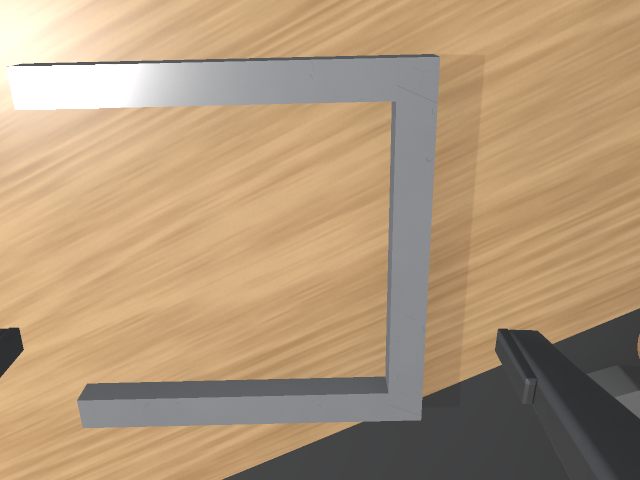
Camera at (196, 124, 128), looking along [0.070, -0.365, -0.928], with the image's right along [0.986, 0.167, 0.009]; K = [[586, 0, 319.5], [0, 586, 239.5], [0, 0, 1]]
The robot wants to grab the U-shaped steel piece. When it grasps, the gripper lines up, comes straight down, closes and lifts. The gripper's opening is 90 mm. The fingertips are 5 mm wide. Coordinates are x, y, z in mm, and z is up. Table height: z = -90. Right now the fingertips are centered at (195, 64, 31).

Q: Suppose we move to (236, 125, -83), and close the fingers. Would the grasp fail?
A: Yes

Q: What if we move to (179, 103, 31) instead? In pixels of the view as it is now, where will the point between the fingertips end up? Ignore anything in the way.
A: (192, 124)

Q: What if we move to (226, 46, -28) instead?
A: (370, 298)

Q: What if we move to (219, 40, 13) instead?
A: (353, 400)

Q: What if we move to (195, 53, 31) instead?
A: (252, 388)
